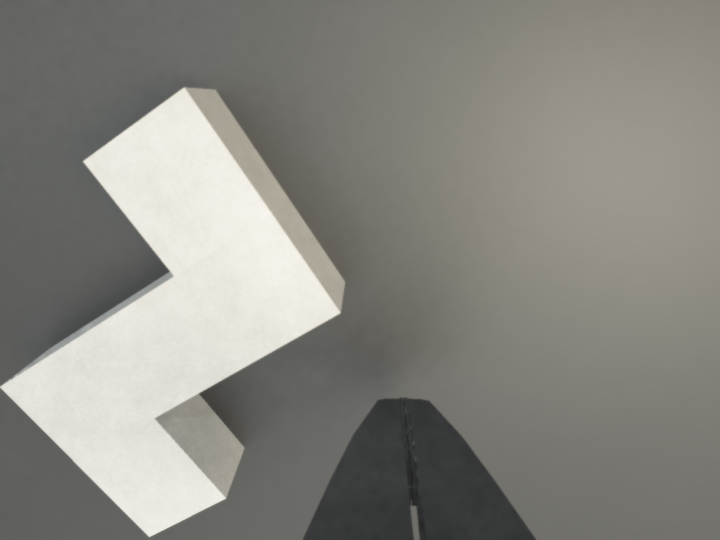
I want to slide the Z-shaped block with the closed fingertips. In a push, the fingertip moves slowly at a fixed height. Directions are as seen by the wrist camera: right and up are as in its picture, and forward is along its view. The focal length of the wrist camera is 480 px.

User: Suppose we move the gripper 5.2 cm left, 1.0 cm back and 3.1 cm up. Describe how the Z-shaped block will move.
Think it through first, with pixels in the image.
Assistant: The push goes from [402, 405] to [209, 298].
In the image, it goes mostly left.
The center of mass is at [179, 332]. Projected to the push's height, it's at [176, 335].
The push's line passes above the center of mass.
Pushing left, above the center of mass, turns it counterclockwise.
Answer: It slides, and turns counterclockwise by about 25° (seen from above).
